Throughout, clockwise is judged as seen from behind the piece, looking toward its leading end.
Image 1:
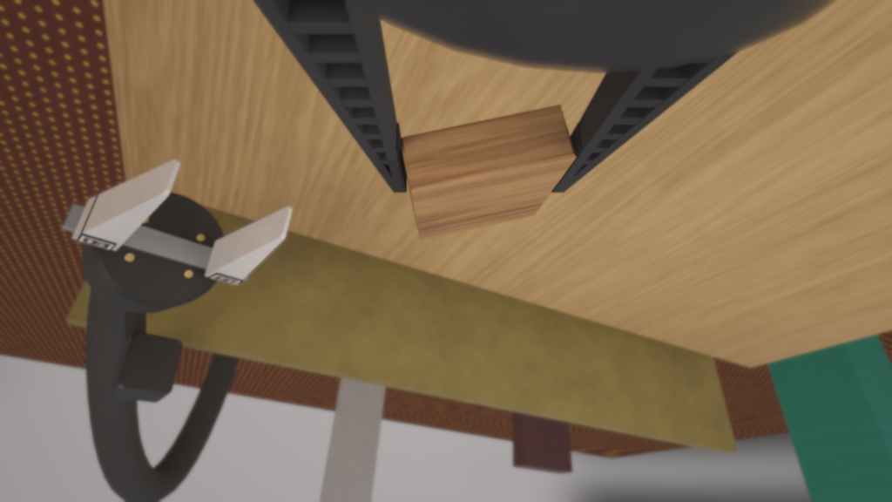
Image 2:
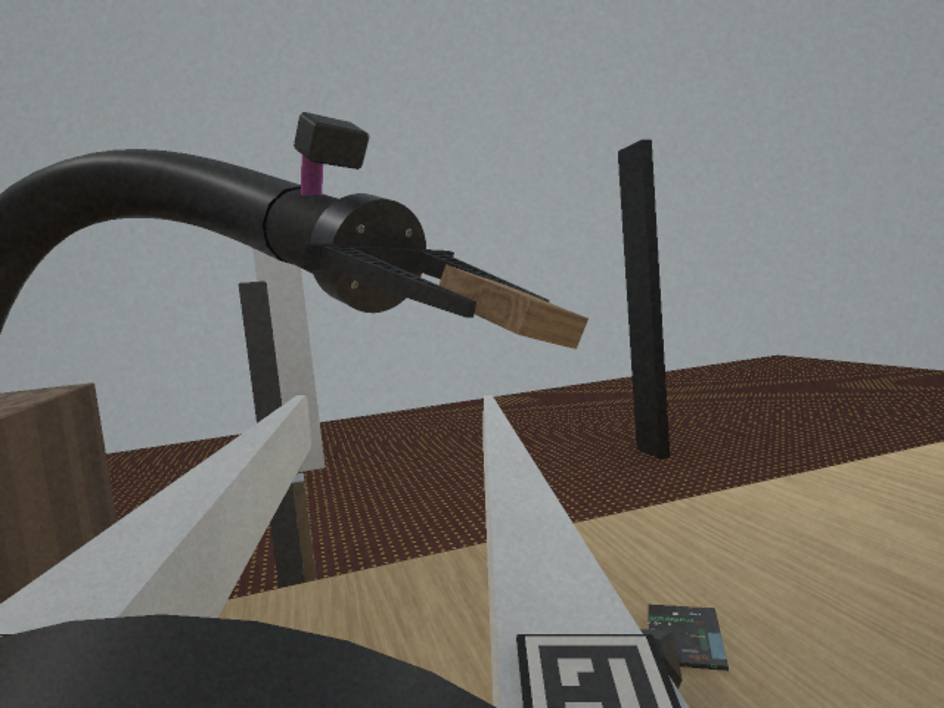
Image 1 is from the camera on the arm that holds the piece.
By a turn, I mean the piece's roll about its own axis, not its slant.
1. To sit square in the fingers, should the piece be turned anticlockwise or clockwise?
clockwise
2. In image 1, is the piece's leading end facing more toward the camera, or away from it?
away
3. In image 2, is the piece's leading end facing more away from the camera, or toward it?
toward
